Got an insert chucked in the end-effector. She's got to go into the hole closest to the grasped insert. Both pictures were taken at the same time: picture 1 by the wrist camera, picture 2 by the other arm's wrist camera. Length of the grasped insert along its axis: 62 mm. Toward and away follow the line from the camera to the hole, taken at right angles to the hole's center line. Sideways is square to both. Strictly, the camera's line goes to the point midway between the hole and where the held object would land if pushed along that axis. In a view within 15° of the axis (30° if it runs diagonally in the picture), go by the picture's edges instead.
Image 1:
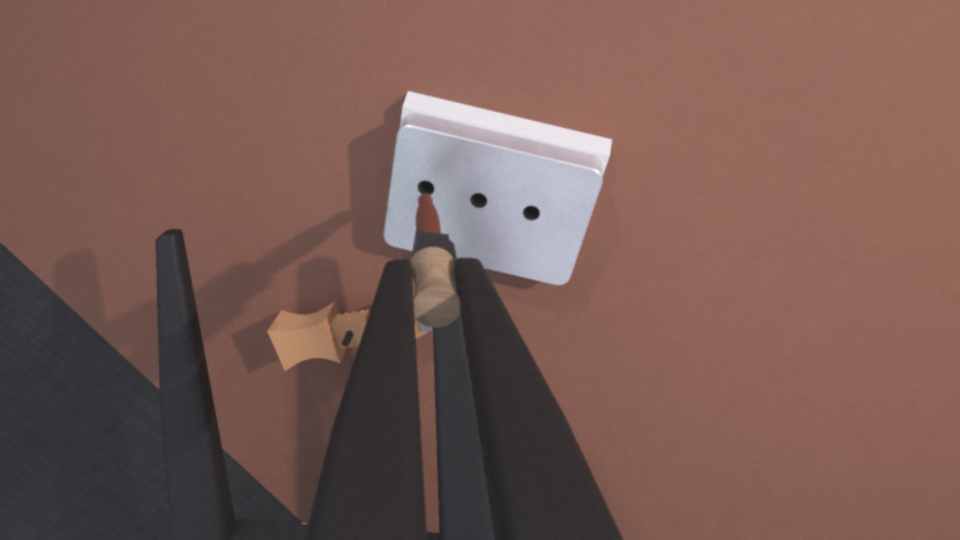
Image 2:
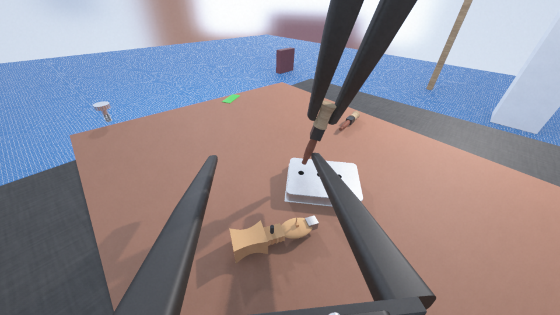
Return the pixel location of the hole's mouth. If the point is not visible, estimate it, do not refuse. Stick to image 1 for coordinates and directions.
[426, 188]
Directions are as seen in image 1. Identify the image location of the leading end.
[425, 199]
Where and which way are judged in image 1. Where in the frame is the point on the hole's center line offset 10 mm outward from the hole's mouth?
[420, 202]
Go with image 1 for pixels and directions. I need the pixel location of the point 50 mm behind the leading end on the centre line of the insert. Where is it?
[433, 281]
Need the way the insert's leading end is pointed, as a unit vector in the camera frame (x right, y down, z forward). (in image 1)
[-0.11, -0.51, 0.85]
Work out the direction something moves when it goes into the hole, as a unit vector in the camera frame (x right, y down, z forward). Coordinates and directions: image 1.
[0.13, -0.57, 0.81]
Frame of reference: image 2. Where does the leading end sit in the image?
[303, 163]
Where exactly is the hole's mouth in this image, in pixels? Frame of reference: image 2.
[301, 172]
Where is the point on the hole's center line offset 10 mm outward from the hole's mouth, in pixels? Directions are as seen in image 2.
[301, 165]
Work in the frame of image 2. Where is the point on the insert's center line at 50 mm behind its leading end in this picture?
[323, 117]
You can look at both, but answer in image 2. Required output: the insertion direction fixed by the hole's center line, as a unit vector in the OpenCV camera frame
[-0.02, 0.73, 0.68]
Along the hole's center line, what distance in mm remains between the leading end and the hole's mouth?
11 mm
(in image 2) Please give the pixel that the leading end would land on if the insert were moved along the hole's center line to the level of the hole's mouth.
[302, 171]
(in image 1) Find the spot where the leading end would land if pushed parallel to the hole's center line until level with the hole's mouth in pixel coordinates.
[431, 183]
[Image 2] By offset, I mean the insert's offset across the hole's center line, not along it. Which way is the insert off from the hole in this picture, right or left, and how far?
Right, 2 mm
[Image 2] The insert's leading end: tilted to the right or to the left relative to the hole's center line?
left
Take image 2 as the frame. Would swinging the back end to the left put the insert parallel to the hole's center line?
yes
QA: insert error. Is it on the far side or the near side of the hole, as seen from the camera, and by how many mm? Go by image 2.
Far side, 2 mm
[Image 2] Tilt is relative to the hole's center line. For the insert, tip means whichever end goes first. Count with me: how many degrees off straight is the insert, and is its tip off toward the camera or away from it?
7 degrees, toward the camera.
